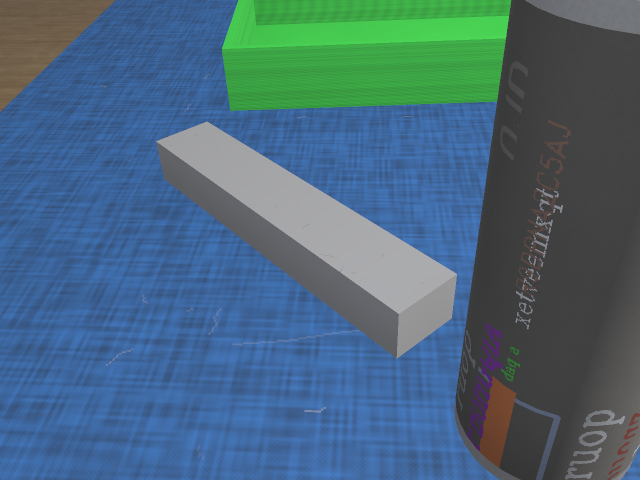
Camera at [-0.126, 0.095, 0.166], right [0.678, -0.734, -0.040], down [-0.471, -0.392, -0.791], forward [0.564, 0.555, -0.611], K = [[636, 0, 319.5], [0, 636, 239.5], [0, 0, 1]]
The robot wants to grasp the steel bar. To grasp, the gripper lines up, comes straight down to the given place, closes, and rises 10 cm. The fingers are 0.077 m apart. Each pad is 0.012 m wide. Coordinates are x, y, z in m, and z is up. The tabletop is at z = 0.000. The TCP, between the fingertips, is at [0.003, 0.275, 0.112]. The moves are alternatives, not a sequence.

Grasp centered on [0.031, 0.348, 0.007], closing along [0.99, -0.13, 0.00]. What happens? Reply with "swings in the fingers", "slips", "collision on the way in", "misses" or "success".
misses

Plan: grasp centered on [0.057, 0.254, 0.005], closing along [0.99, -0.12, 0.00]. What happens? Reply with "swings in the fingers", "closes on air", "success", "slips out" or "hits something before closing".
hits something before closing

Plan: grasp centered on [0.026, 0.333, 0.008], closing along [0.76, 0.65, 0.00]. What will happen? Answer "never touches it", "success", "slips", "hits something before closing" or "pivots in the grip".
slips

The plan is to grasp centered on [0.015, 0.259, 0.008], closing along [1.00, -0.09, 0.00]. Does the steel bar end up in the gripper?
Yes.

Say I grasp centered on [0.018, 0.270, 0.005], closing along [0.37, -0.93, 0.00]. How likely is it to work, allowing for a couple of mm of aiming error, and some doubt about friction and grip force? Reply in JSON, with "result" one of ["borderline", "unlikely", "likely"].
{"result": "unlikely"}

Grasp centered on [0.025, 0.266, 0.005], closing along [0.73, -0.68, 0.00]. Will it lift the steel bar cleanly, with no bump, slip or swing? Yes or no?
No

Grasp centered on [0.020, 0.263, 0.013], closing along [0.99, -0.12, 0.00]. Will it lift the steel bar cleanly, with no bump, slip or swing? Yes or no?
Yes
